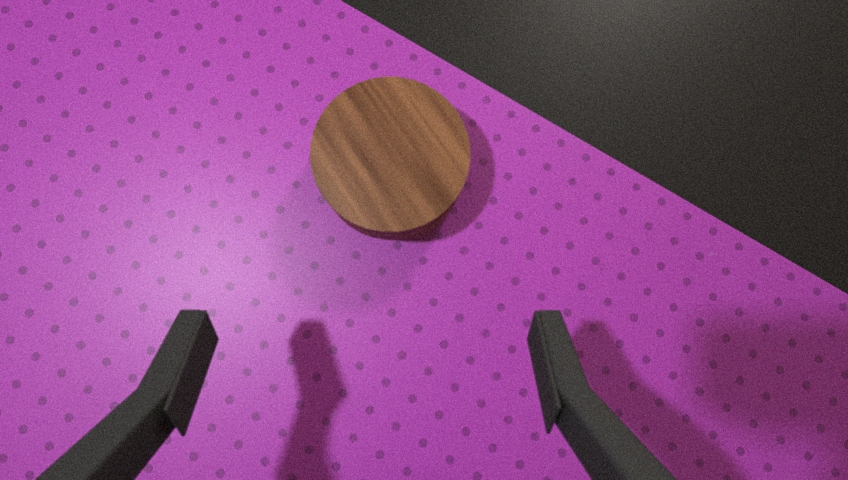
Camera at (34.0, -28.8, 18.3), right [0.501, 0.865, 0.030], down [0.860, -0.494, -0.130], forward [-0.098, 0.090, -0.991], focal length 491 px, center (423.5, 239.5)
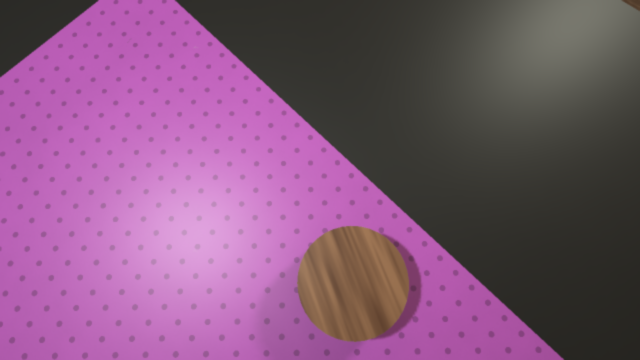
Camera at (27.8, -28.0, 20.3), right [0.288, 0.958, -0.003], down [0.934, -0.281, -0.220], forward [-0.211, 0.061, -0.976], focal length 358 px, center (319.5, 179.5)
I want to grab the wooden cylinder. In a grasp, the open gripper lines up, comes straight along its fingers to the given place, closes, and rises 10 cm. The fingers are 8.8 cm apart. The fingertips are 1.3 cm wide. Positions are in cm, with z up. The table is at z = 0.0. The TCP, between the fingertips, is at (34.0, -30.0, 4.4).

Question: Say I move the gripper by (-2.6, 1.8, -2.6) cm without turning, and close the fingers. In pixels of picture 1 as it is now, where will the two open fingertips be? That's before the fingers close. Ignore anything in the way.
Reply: (256, 226) and (516, 228)

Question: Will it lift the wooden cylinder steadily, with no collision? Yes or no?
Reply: No

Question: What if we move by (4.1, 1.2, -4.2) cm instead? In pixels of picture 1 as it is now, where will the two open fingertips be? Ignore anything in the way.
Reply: (343, 402) and (589, 401)

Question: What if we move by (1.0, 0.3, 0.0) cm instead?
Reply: (238, 350) and (556, 349)

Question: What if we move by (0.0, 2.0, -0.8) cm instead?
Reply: (285, 289) and (580, 289)
